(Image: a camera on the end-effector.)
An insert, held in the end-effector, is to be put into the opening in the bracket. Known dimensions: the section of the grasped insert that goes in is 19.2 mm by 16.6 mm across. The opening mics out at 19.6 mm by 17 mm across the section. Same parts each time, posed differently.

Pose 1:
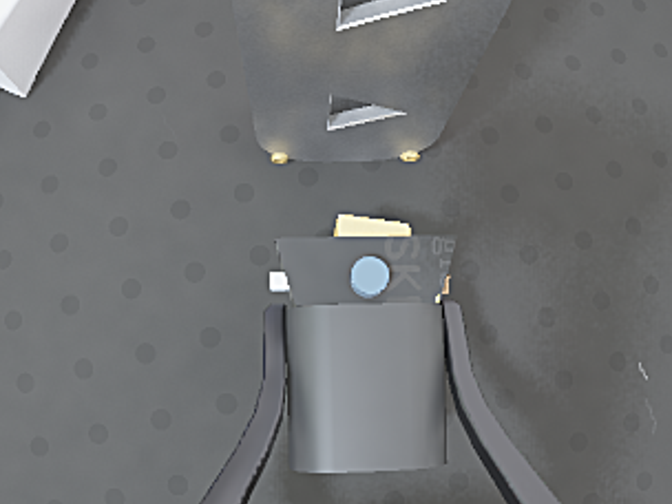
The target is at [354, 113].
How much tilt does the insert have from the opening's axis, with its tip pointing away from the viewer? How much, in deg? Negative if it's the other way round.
0
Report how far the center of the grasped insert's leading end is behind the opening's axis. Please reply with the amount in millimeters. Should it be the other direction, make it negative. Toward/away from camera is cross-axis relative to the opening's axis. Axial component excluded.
0
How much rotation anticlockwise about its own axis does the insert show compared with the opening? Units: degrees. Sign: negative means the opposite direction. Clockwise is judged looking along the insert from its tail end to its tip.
0
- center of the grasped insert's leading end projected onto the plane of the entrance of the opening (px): [354, 113]

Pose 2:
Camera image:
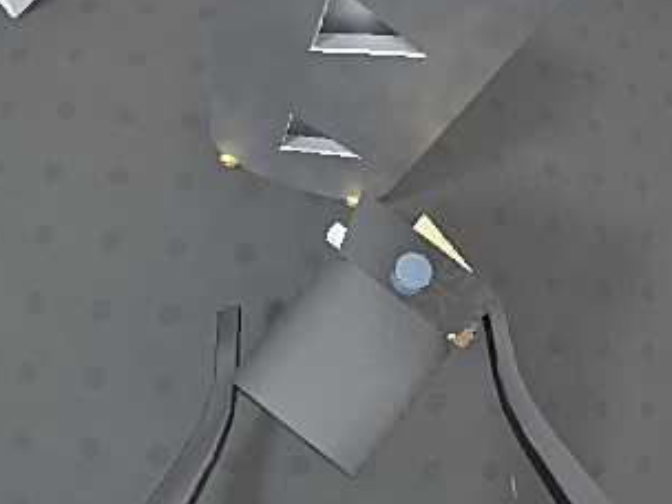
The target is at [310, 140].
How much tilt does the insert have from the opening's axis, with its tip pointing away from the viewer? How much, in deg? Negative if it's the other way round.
4
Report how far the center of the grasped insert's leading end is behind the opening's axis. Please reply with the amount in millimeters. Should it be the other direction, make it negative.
4
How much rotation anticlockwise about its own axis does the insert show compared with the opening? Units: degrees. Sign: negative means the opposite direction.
8
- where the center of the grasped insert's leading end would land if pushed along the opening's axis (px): [448, 187]

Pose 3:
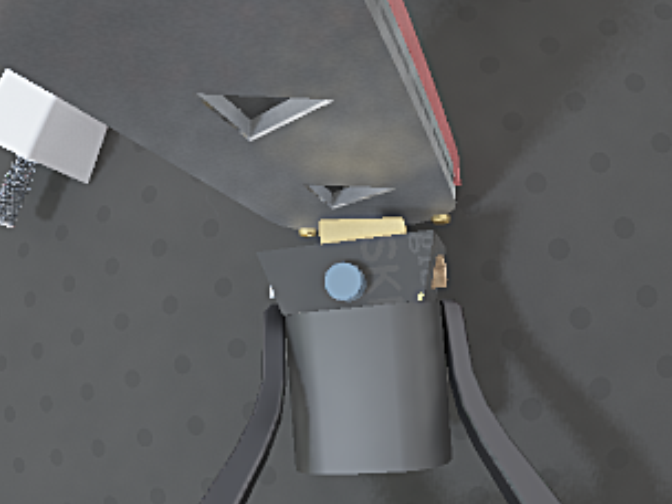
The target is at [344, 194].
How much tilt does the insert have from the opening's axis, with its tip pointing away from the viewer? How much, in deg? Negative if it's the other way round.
-3
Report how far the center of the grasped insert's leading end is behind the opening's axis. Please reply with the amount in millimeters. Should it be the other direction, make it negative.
1
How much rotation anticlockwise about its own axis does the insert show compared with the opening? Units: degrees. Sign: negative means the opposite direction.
-2
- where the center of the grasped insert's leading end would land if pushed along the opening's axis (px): [353, 195]
